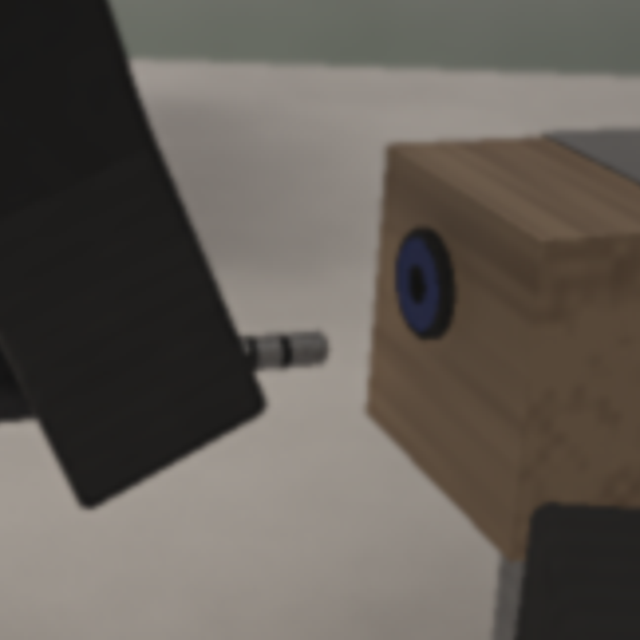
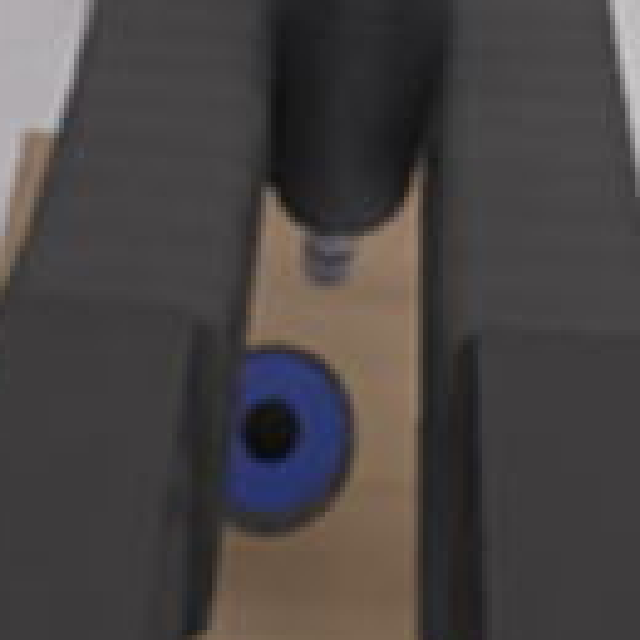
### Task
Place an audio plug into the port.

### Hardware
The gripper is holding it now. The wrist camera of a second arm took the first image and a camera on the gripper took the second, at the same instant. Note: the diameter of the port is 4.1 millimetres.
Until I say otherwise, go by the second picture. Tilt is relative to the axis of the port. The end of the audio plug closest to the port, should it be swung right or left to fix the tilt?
It should be swung right.
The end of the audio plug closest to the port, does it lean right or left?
It leans left.
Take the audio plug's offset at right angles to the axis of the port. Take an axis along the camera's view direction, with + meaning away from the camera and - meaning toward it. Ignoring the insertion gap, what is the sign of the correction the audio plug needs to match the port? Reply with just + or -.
-
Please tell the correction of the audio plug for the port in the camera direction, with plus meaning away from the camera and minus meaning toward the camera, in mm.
-7.1 mm
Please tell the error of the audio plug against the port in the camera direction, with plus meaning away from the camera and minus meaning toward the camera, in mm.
+7.1 mm
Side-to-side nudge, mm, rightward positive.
-3.1 mm
